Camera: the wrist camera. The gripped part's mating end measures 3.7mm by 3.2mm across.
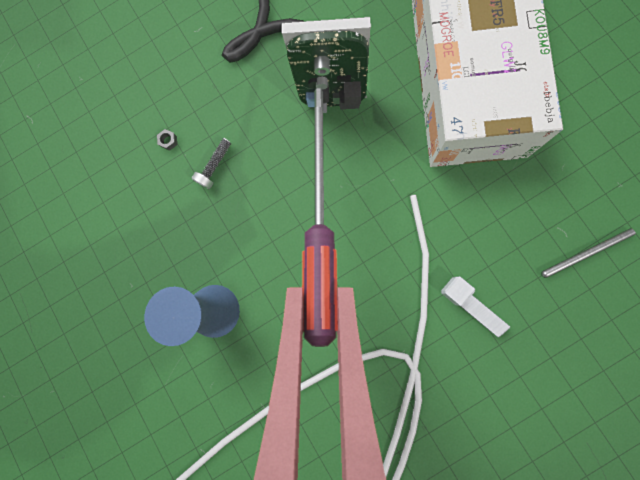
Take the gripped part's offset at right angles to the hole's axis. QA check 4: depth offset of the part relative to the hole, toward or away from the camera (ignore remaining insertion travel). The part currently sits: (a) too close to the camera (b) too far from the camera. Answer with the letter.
a

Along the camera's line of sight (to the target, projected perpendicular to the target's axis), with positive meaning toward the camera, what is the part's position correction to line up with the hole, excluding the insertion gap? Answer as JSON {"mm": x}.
{"mm": -2}

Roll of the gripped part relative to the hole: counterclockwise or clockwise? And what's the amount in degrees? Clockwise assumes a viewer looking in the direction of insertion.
Can't tell exactly from this view: probably between 50 degrees clockwise and 4 degrees counterclockwise. I'd look again from closer, or from another side.

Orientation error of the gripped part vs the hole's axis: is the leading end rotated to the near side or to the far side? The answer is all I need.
far side

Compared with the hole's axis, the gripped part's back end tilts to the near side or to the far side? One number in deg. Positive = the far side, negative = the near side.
-13
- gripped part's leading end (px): [318, 90]
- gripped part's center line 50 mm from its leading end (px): [319, 191]
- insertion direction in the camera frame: [-0.02, -0.99, 0.13]
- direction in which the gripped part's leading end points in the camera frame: [-0.01, -0.94, 0.35]

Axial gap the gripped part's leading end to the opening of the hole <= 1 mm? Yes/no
no
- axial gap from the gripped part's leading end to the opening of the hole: 10 mm
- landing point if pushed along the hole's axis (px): [318, 69]
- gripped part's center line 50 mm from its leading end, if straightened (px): [320, 201]
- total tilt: 13 degrees
